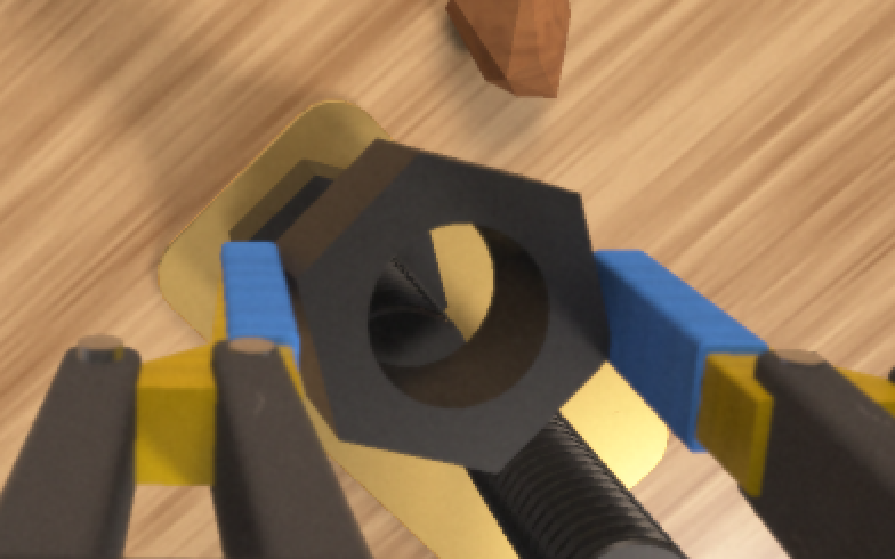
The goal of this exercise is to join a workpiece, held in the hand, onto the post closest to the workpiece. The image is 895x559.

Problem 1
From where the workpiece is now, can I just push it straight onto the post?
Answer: No. Swing the workpiece's tail end 5° left and 3° toward the bottom of the picture, pivoting on its leading end. Move the workpiece 16.9 mm toward the bottom of the picture. Then slide it straight on.
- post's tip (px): (399, 379)
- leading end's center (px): (412, 284)
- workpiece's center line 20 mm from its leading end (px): (458, 316)
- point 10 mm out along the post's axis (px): (413, 402)
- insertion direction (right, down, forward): [-0.05, -0.22, 0.97]
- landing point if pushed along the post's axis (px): (402, 272)
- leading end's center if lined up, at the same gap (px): (409, 396)
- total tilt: 6°
